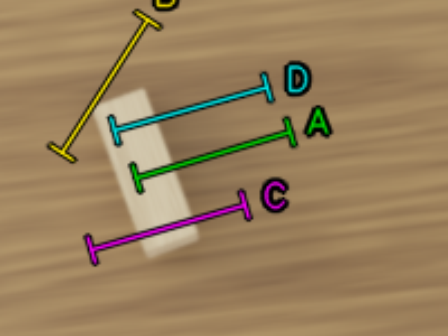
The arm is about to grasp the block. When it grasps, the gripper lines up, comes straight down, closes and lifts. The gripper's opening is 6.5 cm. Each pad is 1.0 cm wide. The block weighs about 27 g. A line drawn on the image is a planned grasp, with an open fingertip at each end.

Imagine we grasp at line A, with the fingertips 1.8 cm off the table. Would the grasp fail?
Yes.
